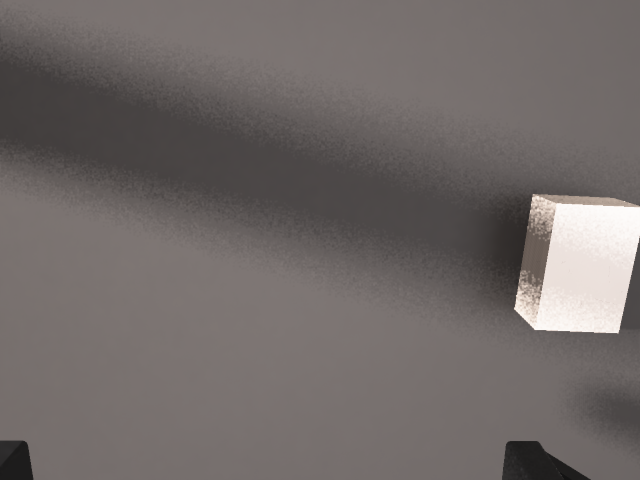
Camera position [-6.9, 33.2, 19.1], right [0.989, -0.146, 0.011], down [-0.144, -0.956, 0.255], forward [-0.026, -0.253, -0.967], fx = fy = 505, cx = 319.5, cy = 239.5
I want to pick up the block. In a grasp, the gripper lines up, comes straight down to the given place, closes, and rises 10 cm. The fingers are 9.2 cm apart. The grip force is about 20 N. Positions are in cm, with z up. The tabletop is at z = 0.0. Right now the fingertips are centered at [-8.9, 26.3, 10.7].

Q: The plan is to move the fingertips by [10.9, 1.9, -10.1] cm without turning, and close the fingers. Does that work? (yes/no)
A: yes

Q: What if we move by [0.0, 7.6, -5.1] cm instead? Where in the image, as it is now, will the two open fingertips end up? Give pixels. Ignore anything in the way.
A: [55, 90] and [414, 94]

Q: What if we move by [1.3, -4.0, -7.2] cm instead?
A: [213, 423] and [472, 424]
